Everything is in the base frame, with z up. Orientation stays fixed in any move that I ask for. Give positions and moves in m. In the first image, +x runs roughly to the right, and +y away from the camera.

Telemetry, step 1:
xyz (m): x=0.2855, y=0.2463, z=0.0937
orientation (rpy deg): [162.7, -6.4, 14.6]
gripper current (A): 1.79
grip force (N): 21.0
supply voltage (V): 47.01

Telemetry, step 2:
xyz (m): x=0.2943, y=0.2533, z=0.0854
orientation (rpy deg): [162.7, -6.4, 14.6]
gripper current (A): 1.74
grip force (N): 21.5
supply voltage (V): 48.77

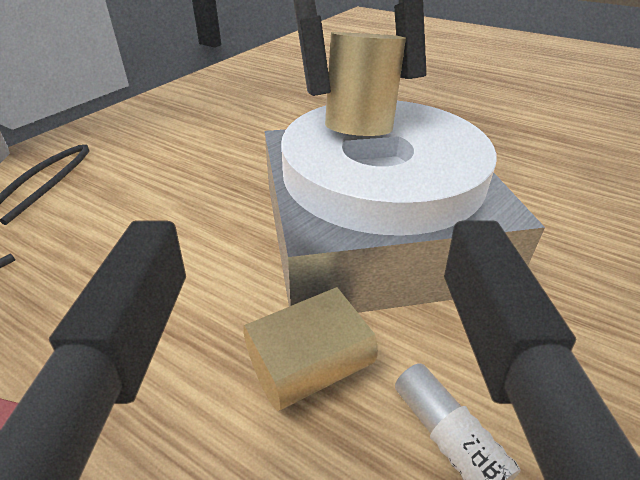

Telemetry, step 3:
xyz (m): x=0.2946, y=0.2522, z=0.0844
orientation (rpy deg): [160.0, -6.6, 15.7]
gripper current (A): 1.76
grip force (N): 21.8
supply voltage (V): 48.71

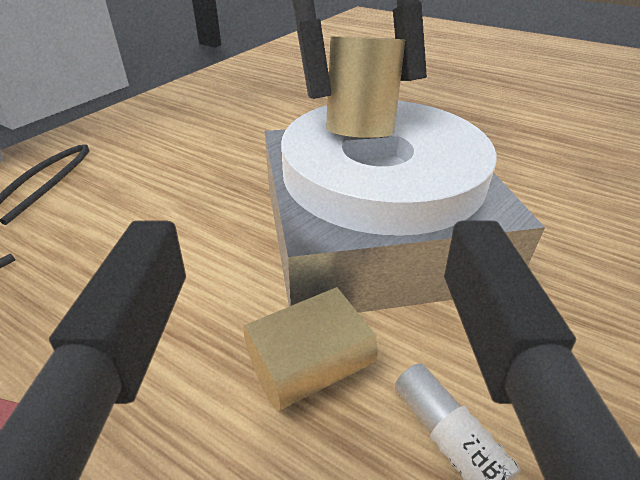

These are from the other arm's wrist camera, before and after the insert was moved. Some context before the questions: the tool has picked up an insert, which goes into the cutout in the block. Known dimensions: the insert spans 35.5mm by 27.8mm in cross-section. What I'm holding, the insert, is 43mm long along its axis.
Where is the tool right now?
x=0.2946, y=0.2522, z=0.0844

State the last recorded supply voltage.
48.71 V

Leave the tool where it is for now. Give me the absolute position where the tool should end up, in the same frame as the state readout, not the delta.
x=0.2946, y=0.2522, z=0.0844
